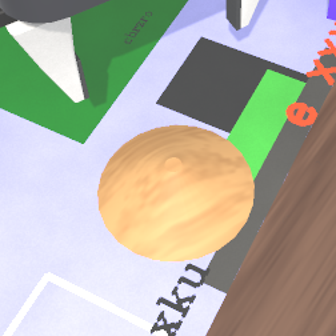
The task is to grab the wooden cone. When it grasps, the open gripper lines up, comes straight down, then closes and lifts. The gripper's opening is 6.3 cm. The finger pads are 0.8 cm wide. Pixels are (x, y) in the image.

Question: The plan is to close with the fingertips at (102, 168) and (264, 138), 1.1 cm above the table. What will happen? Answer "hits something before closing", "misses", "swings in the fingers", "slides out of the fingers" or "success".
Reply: slides out of the fingers
